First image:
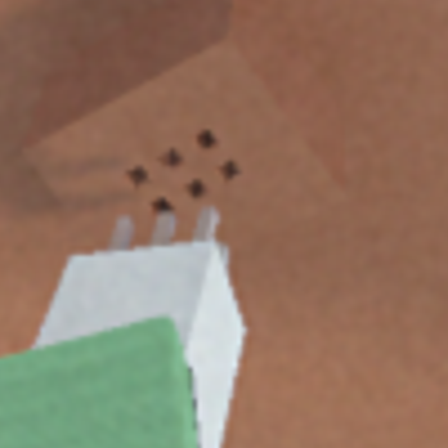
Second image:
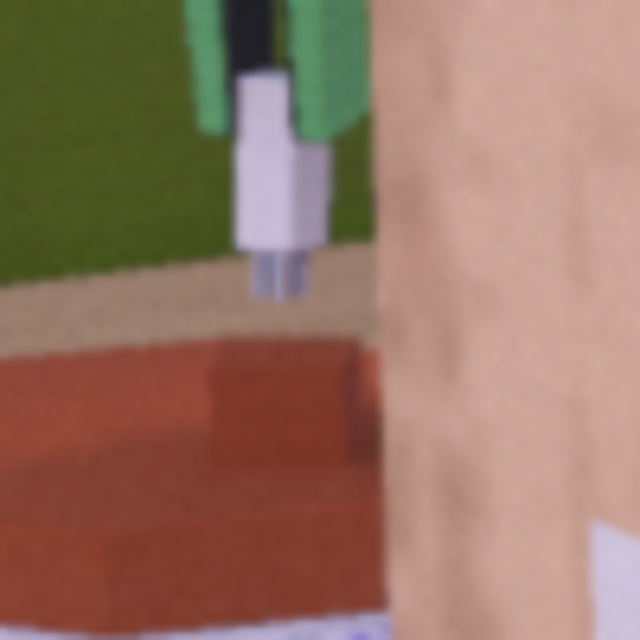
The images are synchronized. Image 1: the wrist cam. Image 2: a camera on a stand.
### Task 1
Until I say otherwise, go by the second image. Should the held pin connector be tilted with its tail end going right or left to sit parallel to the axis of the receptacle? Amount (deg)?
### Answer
left, 4°
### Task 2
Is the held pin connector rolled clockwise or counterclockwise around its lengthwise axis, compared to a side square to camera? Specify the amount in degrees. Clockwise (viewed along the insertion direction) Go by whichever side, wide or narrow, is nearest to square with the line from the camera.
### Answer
Unclear from this view: probably between 43° clockwise and 7° counterclockwise. A closer look or another angle would help.
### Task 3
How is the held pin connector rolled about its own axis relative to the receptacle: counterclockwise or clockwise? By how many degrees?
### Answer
clockwise, 18°
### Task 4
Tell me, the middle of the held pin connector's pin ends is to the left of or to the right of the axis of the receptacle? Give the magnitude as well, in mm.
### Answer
left, 0.5 mm
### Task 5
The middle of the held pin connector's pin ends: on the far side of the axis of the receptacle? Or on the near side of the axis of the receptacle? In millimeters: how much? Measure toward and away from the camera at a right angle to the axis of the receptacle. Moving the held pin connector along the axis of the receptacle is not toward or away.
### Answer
far side, 0.6 mm
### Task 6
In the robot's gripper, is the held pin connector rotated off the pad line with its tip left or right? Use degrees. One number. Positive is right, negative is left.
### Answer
1
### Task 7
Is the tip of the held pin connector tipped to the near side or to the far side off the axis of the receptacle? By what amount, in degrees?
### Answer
near side, 4°
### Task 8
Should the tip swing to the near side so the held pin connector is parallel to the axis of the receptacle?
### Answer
no
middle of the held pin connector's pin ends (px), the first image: [174, 236]
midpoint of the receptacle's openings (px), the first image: [182, 175]
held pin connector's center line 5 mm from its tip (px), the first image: [161, 276]
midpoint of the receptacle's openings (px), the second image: [285, 352]
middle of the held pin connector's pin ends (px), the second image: [279, 297]
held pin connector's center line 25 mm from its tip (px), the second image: [285, 110]
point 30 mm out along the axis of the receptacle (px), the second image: [277, 131]
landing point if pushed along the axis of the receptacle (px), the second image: [281, 351]
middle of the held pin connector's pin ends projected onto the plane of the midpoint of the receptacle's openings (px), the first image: [181, 182]
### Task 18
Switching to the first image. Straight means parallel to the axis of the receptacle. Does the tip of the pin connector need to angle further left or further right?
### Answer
Further left
